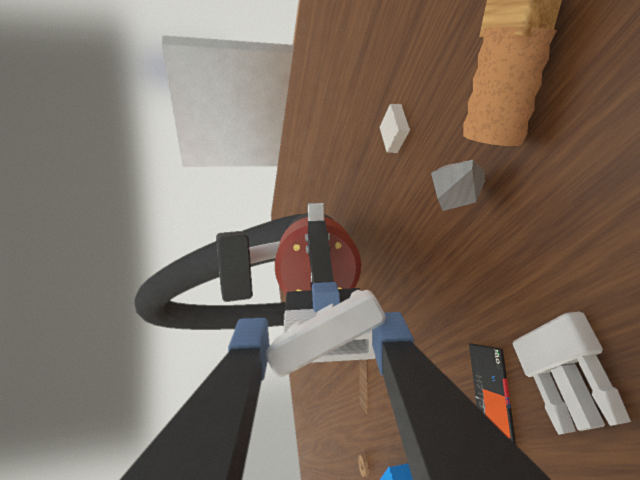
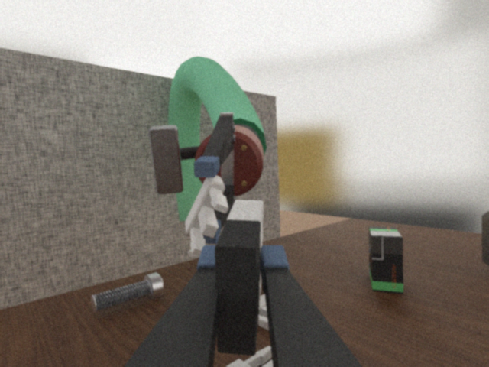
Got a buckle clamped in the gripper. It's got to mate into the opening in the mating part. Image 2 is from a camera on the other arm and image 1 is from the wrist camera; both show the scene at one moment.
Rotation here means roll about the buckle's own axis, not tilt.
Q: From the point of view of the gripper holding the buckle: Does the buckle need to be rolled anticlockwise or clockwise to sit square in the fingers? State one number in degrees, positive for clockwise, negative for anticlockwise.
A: 26
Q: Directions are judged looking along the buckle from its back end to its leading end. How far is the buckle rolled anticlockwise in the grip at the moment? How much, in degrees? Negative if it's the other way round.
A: 26
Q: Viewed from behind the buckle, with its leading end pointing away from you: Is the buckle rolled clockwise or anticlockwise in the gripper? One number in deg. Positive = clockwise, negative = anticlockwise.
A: -26
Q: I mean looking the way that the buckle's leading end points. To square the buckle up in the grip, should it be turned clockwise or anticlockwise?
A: Clockwise
